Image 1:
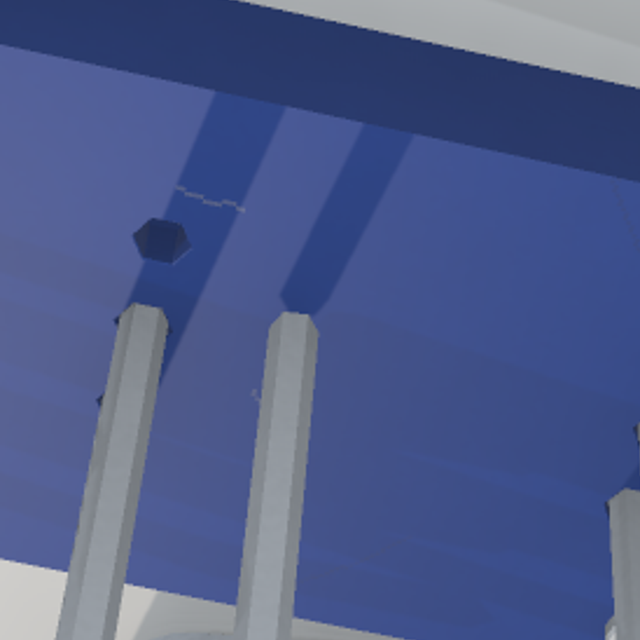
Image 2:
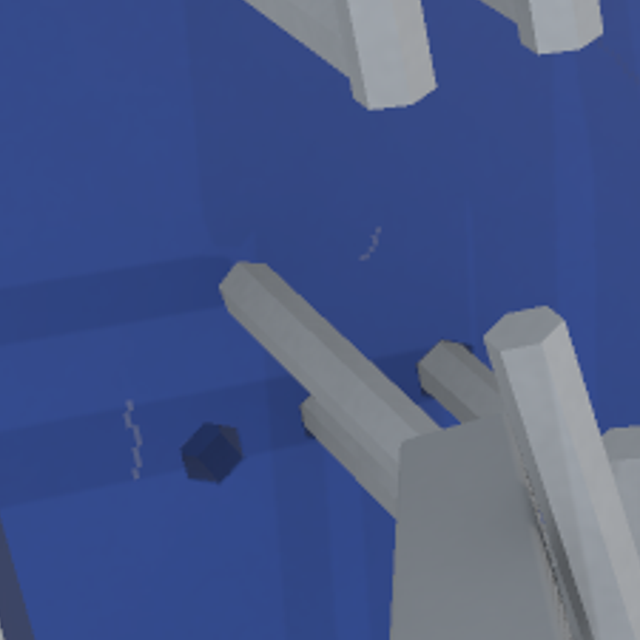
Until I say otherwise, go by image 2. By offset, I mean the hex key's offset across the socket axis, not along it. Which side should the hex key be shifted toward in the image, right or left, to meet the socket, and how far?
Left, 2 mm
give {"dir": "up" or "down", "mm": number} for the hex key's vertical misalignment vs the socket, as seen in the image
{"dir": "up", "mm": 10}
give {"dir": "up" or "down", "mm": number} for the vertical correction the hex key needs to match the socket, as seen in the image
{"dir": "down", "mm": 10}
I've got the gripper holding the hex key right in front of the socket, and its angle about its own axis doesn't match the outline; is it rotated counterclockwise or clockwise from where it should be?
It's rotated 7° counterclockwise from where it should be.
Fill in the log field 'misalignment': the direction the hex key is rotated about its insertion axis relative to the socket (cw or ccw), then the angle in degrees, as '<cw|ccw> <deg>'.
ccw 7
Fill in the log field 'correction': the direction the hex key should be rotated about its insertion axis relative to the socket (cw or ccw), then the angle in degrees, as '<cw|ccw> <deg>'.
cw 7
